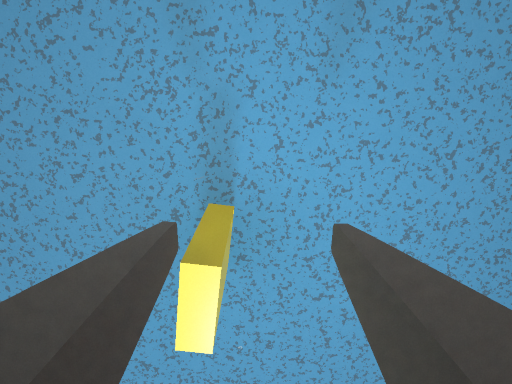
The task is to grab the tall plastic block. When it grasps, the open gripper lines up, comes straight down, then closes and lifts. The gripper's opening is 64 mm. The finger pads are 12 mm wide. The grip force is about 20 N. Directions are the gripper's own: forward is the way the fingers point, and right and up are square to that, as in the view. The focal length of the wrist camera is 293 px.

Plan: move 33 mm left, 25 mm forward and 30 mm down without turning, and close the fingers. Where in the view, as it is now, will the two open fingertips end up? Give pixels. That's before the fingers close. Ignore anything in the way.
(130, 267) and (252, 269)

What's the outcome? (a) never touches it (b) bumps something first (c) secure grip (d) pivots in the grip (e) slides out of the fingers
c

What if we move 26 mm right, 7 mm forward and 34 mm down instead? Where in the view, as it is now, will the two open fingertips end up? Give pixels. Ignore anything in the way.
(241, 295) and (377, 296)

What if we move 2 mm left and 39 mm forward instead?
(192, 204) and (310, 205)

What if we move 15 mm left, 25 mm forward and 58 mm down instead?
(169, 310) and (284, 311)

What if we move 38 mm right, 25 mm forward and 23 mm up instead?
(268, 168) and (403, 170)

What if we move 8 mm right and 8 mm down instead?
(197, 253) and (348, 255)

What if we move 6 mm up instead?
(176, 221) and (333, 223)
